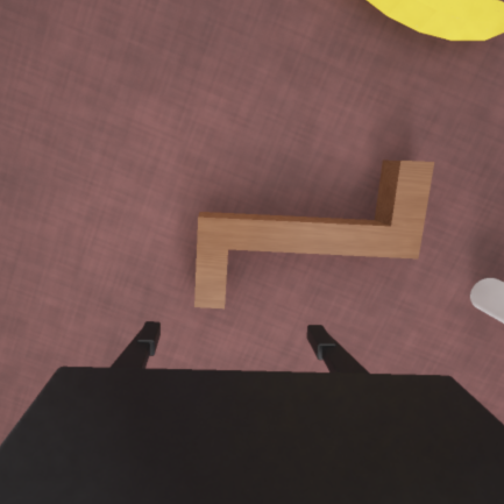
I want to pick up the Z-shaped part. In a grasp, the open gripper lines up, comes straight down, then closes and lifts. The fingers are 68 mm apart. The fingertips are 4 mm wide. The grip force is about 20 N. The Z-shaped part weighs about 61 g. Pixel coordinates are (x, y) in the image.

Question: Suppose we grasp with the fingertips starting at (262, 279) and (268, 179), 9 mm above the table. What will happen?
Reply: It's held firmly, and lifts cleanly.
